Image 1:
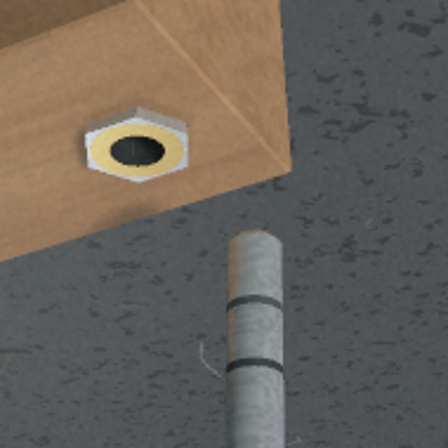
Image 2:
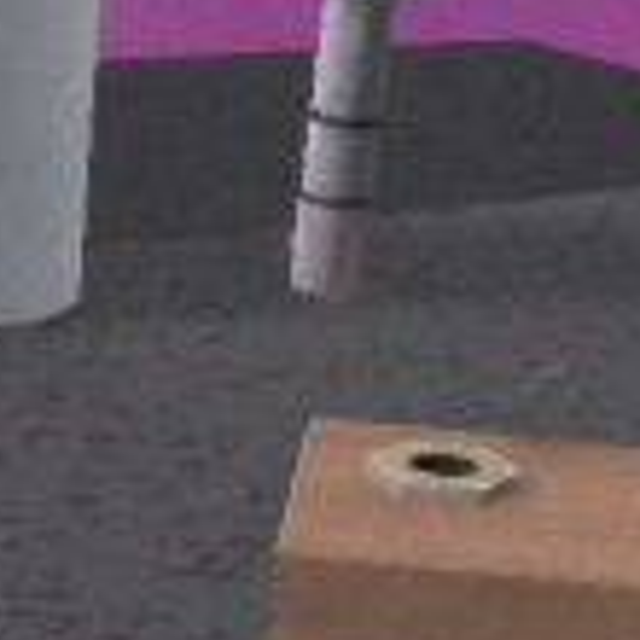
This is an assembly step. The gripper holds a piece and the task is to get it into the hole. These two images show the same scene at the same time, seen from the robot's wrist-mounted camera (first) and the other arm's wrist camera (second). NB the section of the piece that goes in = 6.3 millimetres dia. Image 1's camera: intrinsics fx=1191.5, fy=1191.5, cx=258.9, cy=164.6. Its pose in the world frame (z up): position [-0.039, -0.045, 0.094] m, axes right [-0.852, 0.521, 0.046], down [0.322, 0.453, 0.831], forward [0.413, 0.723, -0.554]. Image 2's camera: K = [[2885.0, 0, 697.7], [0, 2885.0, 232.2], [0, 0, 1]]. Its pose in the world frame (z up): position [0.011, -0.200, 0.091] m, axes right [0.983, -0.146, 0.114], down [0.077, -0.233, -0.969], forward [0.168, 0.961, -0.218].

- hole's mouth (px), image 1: x=137, y=151
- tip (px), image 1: x=254, y=239
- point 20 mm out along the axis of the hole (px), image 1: x=135, y=295
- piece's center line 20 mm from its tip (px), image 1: x=254, y=399
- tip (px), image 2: x=322, y=294
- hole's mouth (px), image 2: x=444, y=465
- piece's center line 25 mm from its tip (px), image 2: x=357, y=30
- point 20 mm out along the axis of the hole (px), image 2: x=465, y=254
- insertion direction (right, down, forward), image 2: [-0.11, 0.97, 0.22]
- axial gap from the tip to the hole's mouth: 13 mm
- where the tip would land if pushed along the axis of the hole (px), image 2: x=310, y=433
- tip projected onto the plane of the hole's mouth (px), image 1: x=249, y=144

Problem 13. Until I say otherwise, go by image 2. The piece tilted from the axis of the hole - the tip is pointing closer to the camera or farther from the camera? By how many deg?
farther, 1°

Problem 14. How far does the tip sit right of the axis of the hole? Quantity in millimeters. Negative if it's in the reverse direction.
-13

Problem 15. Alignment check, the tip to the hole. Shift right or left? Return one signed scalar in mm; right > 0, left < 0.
13

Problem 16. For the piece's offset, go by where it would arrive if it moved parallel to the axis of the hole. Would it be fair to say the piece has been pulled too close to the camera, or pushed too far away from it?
pushed

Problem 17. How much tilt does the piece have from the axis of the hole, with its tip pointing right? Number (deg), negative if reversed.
-2

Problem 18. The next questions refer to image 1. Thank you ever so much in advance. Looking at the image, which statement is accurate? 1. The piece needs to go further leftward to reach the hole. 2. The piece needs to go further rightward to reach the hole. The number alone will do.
1

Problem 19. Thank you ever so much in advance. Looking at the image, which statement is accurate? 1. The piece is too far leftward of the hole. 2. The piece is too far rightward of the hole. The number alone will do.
2
